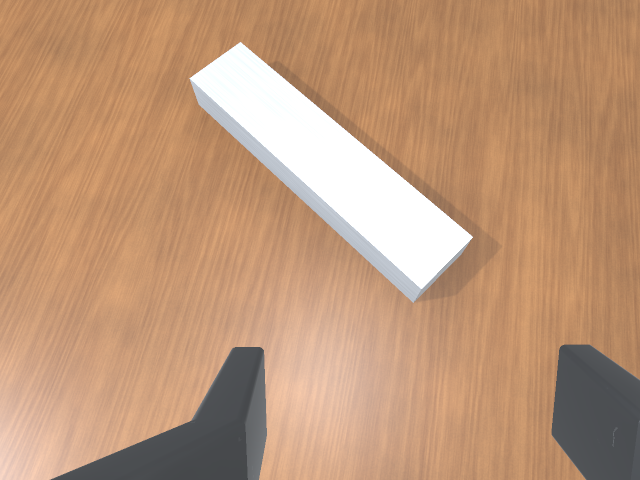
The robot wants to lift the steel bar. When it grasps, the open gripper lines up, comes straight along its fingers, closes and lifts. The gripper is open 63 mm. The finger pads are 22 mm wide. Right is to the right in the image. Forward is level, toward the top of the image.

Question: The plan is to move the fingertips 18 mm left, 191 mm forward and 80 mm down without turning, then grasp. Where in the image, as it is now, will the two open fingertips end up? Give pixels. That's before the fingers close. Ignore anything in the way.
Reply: (262, 21) and (386, 20)

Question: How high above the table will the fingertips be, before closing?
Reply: 60 mm

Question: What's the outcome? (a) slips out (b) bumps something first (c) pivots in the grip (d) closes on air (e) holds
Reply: d
